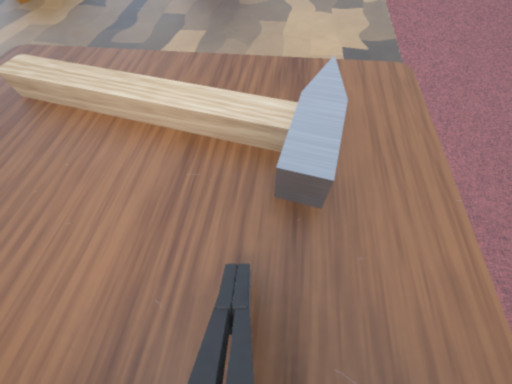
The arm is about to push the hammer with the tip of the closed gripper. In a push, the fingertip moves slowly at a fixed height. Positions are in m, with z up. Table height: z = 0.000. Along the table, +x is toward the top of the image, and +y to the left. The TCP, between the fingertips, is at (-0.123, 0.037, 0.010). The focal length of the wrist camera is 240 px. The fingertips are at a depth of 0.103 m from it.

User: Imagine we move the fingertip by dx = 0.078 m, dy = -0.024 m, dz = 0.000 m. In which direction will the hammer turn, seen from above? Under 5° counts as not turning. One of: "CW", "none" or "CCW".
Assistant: none
